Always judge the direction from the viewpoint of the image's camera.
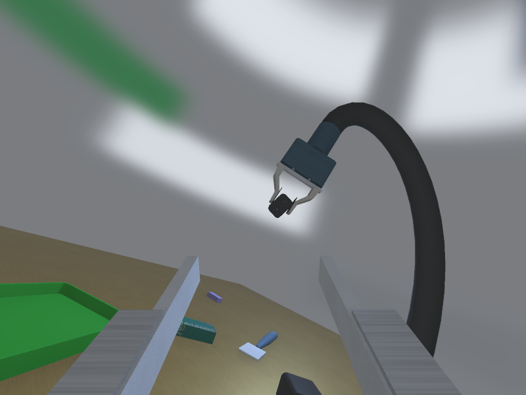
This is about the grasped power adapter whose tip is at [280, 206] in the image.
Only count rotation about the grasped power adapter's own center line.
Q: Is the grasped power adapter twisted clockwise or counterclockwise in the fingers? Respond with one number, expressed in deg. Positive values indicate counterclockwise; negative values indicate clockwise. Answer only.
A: -14

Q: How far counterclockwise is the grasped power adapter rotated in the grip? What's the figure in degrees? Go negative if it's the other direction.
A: -14
